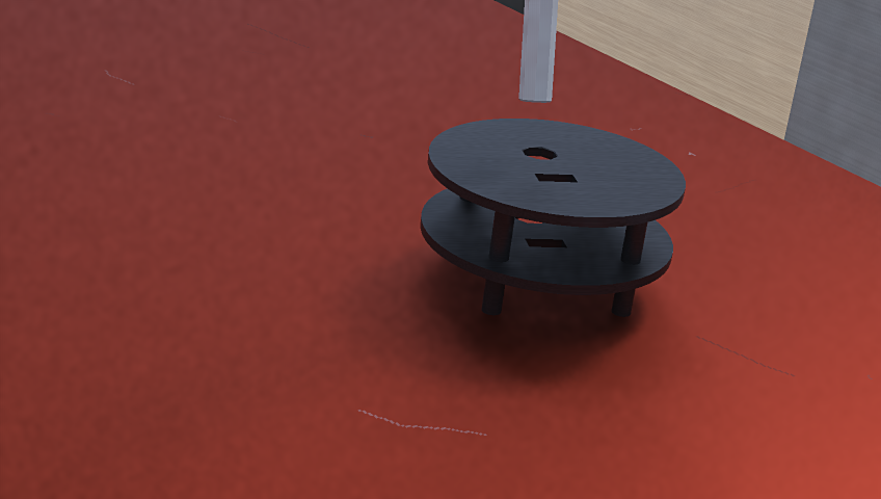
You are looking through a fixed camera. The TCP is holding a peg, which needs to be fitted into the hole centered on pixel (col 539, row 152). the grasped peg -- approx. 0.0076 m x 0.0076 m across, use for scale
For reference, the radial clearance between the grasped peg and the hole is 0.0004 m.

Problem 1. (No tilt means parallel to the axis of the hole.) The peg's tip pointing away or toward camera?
toward

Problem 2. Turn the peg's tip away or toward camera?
away

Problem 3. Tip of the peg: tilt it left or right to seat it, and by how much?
Left by 5°

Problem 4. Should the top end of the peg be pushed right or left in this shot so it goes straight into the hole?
Right.

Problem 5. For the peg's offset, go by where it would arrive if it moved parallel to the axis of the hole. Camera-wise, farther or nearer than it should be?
Nearer

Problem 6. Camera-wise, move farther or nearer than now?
Farther

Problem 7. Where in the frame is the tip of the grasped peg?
(535, 101)

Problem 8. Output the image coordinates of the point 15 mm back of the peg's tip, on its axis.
(538, 40)

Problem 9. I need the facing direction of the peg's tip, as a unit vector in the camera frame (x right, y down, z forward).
[-0.05, 0.99, 0.16]

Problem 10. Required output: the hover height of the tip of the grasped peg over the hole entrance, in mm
15 mm

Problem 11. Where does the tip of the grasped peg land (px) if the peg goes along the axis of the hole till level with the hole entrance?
(526, 158)

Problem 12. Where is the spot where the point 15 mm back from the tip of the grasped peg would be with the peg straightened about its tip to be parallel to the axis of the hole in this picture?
(543, 43)
